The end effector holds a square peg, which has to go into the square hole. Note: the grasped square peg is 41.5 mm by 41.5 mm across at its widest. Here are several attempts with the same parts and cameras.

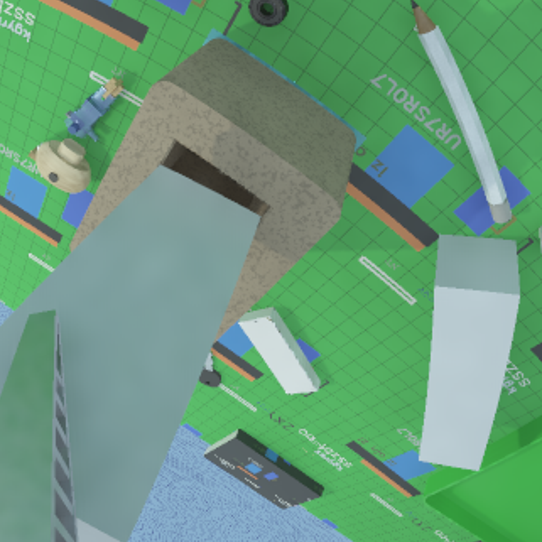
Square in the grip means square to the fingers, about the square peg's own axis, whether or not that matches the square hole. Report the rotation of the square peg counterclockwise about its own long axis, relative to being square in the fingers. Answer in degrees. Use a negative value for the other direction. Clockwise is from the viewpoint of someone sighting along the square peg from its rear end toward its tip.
-26
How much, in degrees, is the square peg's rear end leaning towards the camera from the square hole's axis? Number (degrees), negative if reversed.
11
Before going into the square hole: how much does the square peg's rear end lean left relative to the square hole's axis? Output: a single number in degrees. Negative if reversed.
0
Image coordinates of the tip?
(189, 234)

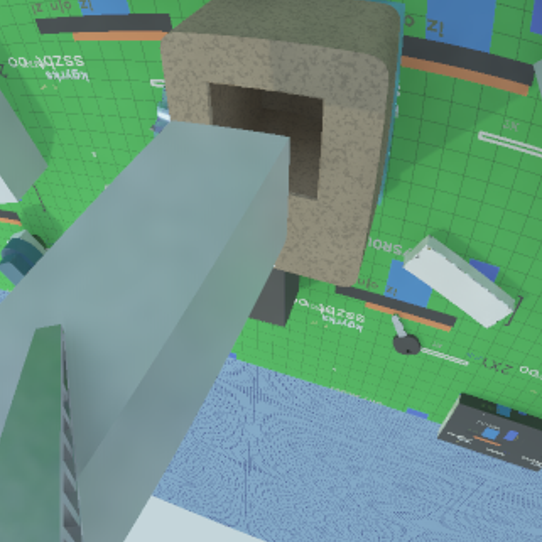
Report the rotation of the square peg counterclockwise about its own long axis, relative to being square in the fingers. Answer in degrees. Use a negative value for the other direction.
-1
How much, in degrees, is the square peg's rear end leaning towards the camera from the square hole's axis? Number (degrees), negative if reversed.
1
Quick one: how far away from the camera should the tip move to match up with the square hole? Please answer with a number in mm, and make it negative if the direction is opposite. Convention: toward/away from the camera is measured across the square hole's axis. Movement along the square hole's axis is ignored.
-1
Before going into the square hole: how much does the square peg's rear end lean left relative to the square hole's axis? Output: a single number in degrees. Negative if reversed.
1
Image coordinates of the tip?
(231, 180)

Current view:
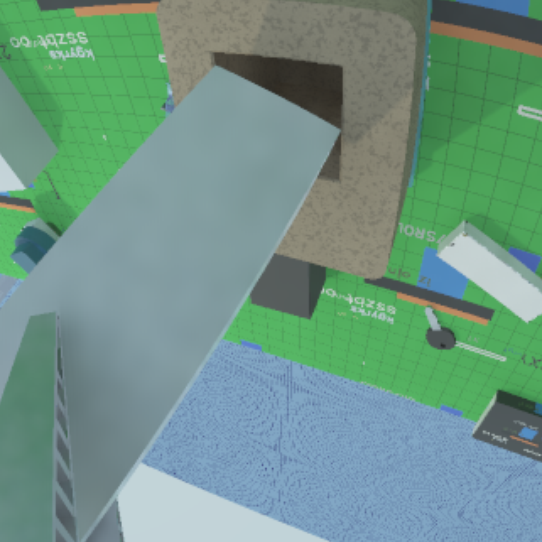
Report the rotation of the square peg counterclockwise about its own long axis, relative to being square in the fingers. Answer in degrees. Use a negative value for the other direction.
-21
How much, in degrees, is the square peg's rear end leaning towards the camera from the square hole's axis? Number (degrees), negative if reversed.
-7
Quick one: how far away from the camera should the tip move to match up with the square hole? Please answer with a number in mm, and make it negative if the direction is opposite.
0
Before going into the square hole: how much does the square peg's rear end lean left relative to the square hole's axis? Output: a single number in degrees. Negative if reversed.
2
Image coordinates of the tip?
(261, 142)

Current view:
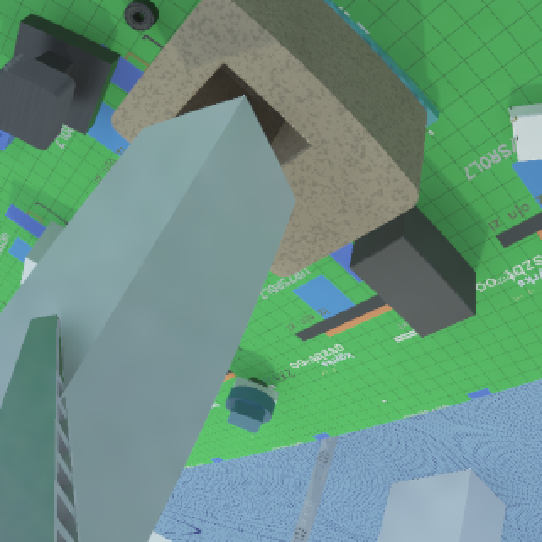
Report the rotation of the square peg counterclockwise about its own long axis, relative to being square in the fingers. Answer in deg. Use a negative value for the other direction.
22
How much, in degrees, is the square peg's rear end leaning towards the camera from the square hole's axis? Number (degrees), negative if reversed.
-1
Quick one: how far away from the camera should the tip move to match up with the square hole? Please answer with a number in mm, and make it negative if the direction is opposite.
9
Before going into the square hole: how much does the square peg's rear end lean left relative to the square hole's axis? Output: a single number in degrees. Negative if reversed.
-3
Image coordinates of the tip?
(219, 162)

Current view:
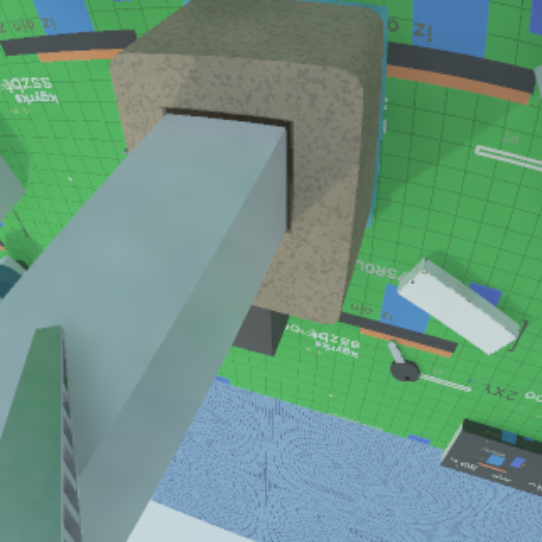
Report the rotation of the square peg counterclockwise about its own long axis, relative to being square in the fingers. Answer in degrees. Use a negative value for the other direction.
0
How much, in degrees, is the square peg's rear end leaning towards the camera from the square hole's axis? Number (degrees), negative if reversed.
0
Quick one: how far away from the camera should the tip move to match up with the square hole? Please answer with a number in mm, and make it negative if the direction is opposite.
0
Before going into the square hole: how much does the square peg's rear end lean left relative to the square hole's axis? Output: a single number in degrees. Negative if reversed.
0
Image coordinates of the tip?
(228, 172)

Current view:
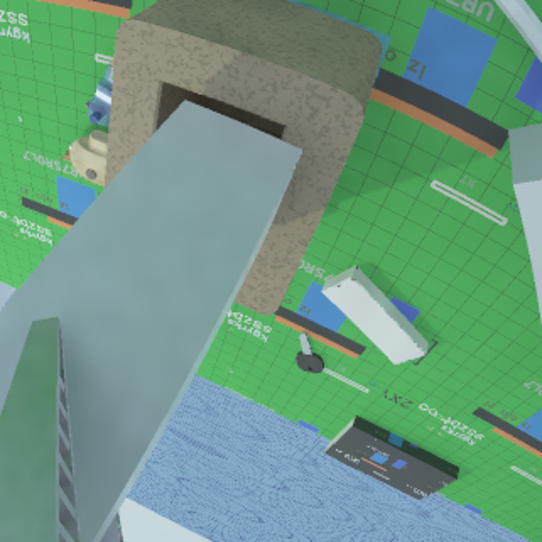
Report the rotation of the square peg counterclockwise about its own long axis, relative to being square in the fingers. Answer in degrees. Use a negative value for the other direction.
-19
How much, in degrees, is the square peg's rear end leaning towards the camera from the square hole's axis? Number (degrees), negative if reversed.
-2
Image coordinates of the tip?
(228, 171)
